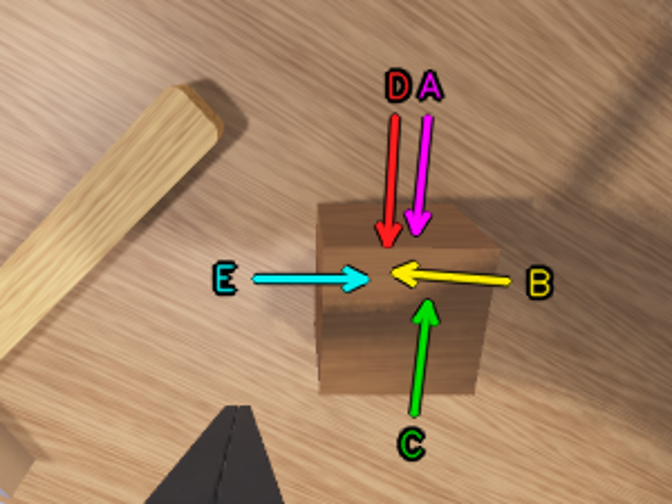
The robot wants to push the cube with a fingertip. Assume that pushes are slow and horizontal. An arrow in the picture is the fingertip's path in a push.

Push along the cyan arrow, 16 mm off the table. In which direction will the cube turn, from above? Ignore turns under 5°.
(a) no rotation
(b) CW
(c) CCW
a
